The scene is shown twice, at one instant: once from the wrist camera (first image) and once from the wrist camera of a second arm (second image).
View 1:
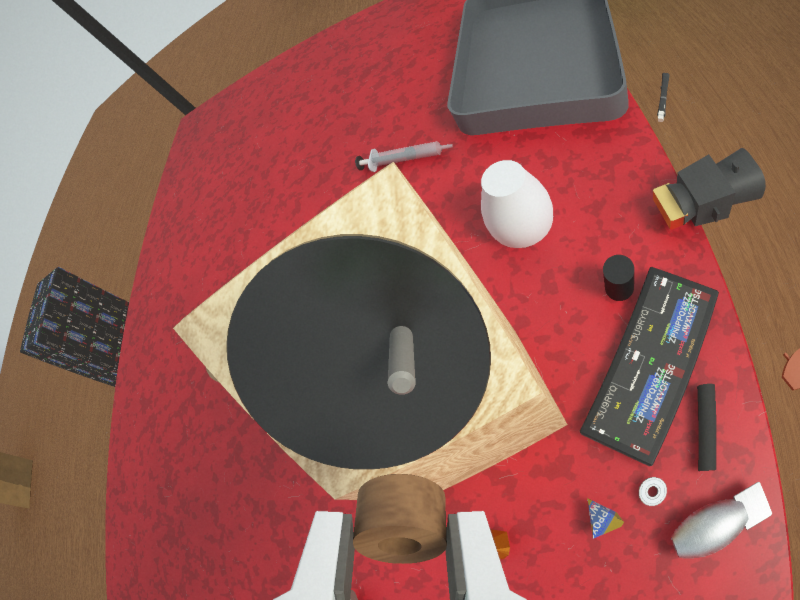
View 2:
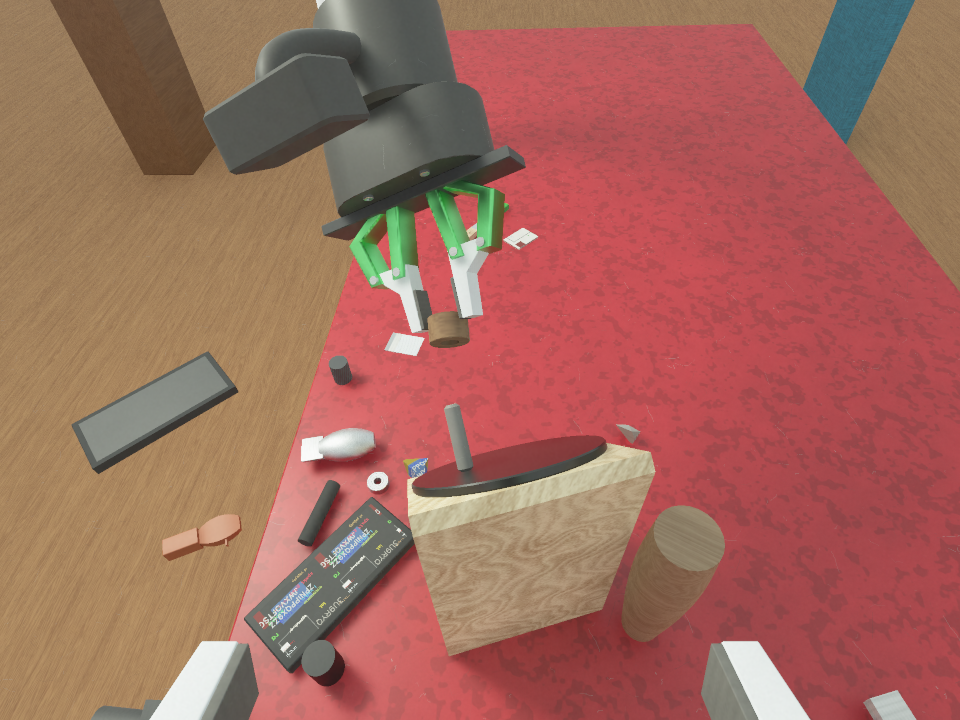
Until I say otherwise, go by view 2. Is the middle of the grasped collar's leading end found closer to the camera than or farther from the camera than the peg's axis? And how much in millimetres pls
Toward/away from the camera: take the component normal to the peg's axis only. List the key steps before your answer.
View 2: leading end at (449, 342), peg at (451, 404)
View 1: leading end at (401, 496), peg at (401, 385)
Let g be the gap along the axis, d the offset away from view 2's camera, and s the offset to the right in view 2
s ≈ 6.3 mm
In view 2 it looks 31.0 mm out along the axis: 1.0 g + 0.02 d = 31.0
In view 1 it looks 27.2 mm out along the axis: 0.53 g + 0.74 d + 0.41 s = 27.2
Solving: g = 30.8 mm, d = 11.2 mm
So: farther, 11.2 mm
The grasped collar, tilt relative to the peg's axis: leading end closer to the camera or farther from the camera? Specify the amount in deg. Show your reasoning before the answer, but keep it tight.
If it were straight, the grasped collar would be seen about 95° from end-on
It's seen about 105° from end-on
Its tail end leans 105 - 95 = 10° farther from the camera, so its leading end points closer to the camera
So: closer, 10°
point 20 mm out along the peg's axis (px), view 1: (401, 428)
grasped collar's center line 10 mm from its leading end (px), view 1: (400, 533)
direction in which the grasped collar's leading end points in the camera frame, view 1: [0.03, -0.56, 0.83]
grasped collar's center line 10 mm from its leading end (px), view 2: (448, 324)
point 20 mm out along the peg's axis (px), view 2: (442, 364)
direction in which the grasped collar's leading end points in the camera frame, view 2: [0.10, 0.97, -0.23]
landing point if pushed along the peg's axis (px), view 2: (463, 401)
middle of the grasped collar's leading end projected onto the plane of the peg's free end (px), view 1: (401, 422)
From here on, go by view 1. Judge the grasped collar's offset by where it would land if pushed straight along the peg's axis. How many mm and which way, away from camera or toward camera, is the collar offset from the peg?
12.8 mm away from the camera.
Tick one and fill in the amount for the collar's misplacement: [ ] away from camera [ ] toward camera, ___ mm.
Away from camera, 12.8 mm
